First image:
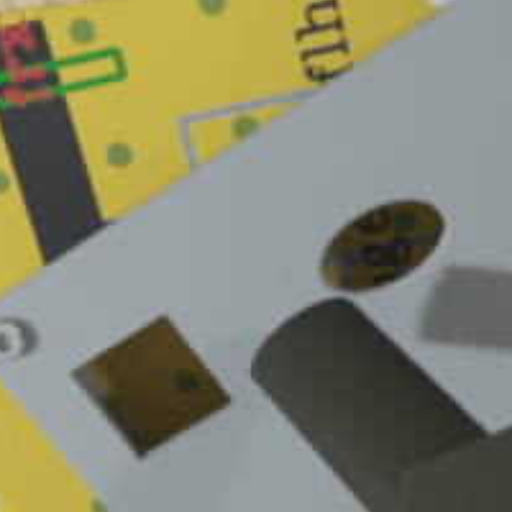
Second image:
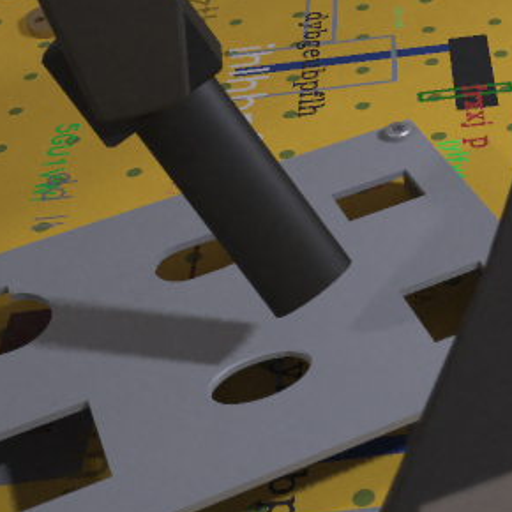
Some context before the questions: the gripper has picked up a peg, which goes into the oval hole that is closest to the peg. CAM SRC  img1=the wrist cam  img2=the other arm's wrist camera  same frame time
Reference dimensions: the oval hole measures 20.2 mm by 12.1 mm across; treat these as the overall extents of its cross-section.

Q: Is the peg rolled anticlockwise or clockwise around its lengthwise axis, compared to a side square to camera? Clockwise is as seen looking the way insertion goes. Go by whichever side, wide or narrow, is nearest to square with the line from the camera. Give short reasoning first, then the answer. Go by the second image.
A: Across its tip, its midline runs from [276, 316] to [351, 261]
Square to the camera, that would run from [277, 318] to [350, 259]
So it's rolled about 7° clockwise
=> clockwise
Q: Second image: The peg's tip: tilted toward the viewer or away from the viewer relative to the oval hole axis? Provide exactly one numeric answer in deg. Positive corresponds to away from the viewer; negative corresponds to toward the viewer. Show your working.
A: If it were straight, the peg would be seen about 53° from end-on
It's seen about 73° from end-on
Its tail end leans 73 - 53 = 20° away from the viewer, so its tip points toward the viewer
=> -20
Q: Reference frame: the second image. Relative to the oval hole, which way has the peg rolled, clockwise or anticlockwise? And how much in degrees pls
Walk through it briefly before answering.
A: Across its tip, its midline runs from [276, 316] to [351, 261]
Matched to the oval hole, that would run from [277, 318] to [350, 259]
So it's rolled about 8° clockwise
=> clockwise, 8°
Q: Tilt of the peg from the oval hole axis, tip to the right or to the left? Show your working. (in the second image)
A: Tip at [313, 288]
30 mm back along its center line: [222, 167]
If it were straight, that would be at [290, 159]
The difference has a component of 68.4 px to the left
At about 5.39 px/mm, that's 68.4 / 5.39 = 12.7 mm
Its tail end leans asin(12.7 / 30) = 25° that way, so its tip points to the right
=> right
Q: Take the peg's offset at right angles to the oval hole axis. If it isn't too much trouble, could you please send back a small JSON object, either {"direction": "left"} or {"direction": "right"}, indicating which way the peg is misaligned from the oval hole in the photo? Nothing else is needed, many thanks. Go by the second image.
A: {"direction": "right"}
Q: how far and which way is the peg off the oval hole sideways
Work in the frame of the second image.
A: 13.3 mm right
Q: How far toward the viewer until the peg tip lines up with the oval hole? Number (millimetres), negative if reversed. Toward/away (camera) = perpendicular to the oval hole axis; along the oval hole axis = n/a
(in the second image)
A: 2.9
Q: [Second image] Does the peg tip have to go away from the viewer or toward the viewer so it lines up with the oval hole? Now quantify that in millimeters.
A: toward, 2.9 mm
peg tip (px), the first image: [303, 340]
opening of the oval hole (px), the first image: [383, 248]
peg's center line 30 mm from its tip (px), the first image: [412, 455]
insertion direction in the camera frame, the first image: [0.10, -0.40, 0.91]
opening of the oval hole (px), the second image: [260, 375]
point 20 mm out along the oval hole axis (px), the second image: [243, 293]
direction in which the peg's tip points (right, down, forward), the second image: [0.56, 0.81, 0.16]
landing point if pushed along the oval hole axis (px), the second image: [324, 350]
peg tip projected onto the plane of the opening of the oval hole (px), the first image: [308, 295]
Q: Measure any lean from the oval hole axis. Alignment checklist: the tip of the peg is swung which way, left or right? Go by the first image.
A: left
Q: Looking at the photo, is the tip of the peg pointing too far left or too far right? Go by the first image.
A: It's pointing too far left.
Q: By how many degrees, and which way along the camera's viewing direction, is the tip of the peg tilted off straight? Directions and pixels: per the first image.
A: 6° toward the camera
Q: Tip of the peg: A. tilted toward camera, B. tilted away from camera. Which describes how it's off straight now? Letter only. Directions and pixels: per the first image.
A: A
